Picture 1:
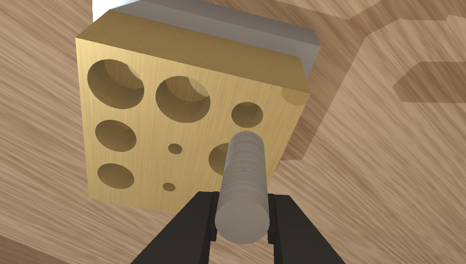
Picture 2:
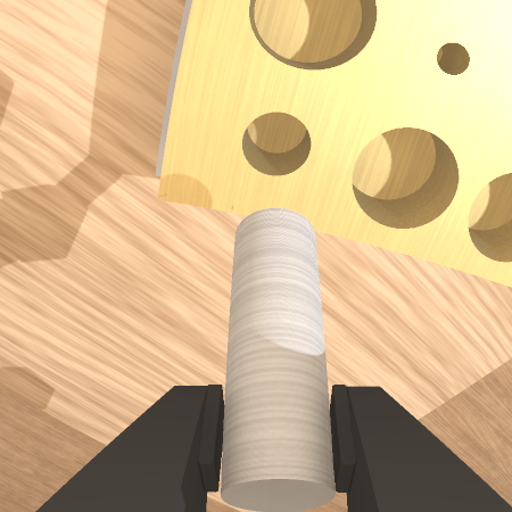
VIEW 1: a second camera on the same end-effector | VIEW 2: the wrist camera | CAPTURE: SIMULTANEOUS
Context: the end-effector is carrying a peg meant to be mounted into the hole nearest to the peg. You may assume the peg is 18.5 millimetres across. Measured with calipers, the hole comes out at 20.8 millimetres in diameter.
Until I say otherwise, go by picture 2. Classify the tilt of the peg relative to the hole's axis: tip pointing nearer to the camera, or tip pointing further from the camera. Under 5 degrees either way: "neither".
nearer

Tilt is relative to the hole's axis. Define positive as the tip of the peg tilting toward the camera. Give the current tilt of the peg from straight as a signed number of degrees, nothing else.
16

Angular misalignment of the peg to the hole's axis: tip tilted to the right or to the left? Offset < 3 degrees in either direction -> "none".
none

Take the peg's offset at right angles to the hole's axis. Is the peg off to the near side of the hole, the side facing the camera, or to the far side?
far

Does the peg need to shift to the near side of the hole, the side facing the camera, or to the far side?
near
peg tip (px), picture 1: (246, 147)
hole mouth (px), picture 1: (247, 115)
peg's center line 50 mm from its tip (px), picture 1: (243, 204)
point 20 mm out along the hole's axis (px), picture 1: (246, 134)
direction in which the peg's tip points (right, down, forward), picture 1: [0.06, -0.37, 0.93]
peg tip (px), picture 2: (275, 238)
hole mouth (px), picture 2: (276, 144)
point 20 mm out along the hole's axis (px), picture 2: (276, 163)
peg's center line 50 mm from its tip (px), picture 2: (277, 441)
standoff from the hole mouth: 44.7 mm
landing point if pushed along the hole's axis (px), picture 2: (276, 177)
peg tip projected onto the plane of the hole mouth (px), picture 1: (247, 101)

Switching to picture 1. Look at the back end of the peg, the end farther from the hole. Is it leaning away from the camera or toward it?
Toward it

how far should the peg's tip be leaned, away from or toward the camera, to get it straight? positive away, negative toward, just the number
-16°

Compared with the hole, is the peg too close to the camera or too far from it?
Too close
